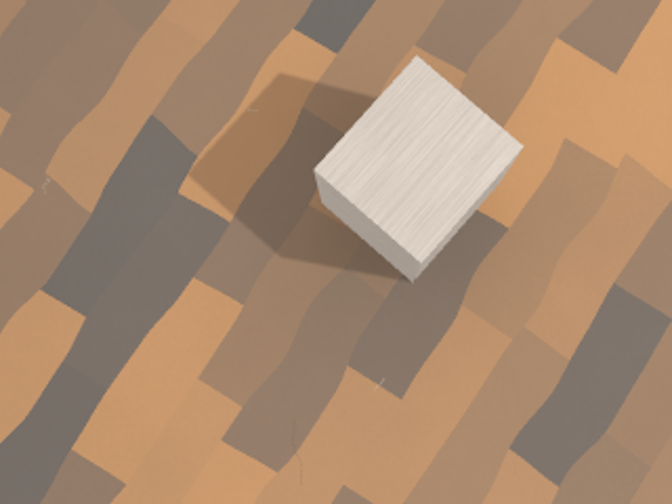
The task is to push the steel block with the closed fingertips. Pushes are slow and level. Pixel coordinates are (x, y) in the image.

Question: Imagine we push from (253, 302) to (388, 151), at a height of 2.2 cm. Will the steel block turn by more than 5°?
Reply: Yes
